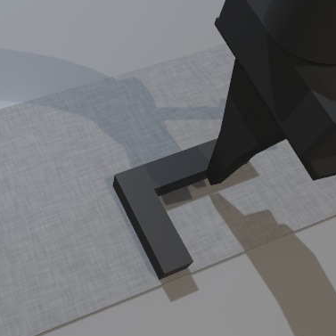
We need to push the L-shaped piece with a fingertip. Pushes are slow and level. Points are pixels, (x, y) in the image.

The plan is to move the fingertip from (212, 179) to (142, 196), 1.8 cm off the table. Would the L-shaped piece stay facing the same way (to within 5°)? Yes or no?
Yes
